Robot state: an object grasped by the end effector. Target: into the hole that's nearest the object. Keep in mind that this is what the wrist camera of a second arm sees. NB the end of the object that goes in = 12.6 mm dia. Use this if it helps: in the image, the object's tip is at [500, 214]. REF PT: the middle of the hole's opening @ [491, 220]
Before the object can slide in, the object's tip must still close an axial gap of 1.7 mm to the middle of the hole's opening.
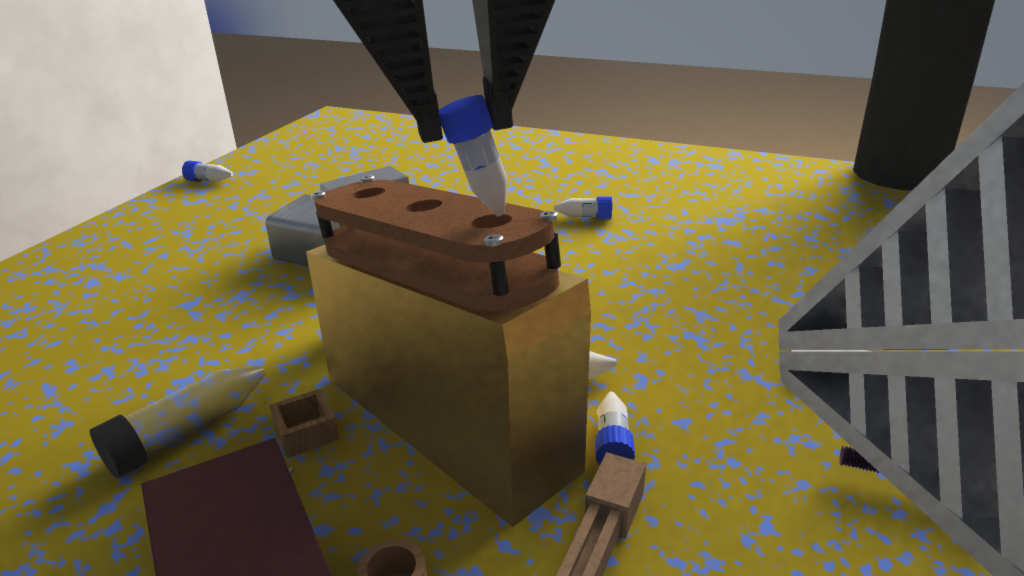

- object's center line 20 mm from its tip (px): [480, 160]
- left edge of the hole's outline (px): [470, 223]
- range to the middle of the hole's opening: 24.9 cm
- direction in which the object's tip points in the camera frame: [0.32, 0.84, 0.44]
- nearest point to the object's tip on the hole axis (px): [490, 216]
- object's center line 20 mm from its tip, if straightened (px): [492, 156]
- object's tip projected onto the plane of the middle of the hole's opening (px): [501, 218]
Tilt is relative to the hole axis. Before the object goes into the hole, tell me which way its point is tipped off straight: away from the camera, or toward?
Away
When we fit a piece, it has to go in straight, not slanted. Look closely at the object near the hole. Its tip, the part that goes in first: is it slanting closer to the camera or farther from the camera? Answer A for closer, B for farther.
B
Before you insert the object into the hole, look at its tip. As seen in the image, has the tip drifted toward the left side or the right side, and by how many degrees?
The right side, 12 degrees
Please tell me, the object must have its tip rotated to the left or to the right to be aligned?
To the left.
